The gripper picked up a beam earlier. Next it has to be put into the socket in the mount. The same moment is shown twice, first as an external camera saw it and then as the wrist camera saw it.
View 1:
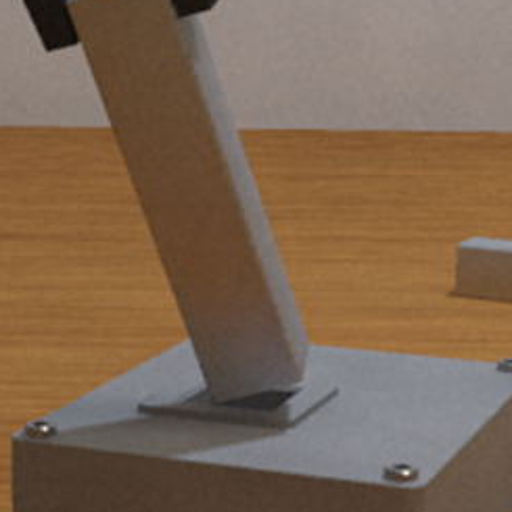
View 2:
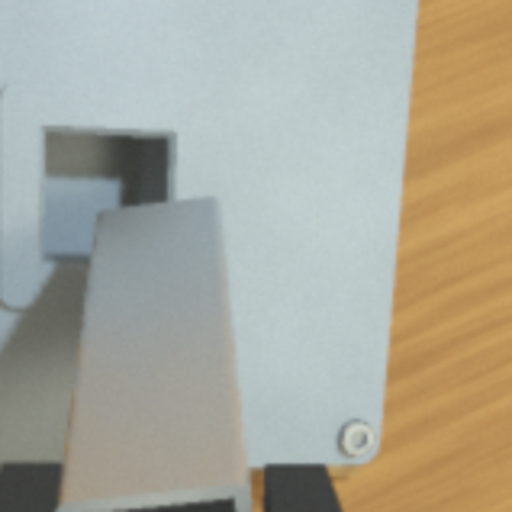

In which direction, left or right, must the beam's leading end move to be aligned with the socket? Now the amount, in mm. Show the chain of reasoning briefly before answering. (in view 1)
Tip at (261, 372), socket at (240, 393)
Gap along the axis ≈ 7.8 mm
Pushed straight in, it lands at (260, 407)
Its miss has a component of 20.7 px right
Scale that way ≈ 4.6 px/mm
Offset = 20.7 / 4.6 = 4.5 mm
Answer: left, 4.5 mm
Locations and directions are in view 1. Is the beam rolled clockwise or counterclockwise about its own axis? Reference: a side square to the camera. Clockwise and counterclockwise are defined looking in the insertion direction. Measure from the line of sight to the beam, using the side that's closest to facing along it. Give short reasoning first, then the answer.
Across its tip, its midline runs from (217, 382) to (306, 361)
Square to the camera, that would run from (217, 387) to (305, 356)
So it's rolled about 14° clockwise
Answer: clockwise
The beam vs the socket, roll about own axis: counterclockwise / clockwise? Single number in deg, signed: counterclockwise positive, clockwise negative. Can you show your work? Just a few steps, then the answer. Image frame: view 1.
Across its tip, its midline runs from (217, 382) to (306, 361)
Matched to the socket, that would run from (219, 378) to (304, 365)
So it's rolled about 12° counterclockwise
Answer: +12
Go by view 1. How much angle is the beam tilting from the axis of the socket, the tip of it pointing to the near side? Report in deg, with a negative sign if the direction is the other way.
-11
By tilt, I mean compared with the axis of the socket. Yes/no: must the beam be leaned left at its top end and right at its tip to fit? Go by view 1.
no
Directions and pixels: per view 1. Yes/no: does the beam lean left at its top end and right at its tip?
yes
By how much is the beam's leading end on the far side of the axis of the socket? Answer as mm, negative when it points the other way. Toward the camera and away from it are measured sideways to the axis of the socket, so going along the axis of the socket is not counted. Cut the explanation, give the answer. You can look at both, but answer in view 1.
-11.3
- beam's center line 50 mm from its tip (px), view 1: (186, 159)
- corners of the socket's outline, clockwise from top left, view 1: (178, 399), (213, 378), (300, 387), (269, 409)
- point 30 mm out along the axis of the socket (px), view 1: (242, 259)
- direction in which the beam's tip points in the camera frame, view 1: [0.31, 0.85, 0.42]
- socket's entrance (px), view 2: (108, 200)
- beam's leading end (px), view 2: (165, 262)
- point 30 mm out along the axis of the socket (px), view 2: (154, 212)
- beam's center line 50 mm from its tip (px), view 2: (164, 403)
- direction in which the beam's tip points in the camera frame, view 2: [-0.01, -0.53, 0.85]
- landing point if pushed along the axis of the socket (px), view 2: (153, 257)
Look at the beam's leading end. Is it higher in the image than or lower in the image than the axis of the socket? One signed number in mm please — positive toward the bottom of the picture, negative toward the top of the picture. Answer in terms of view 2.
+9.5
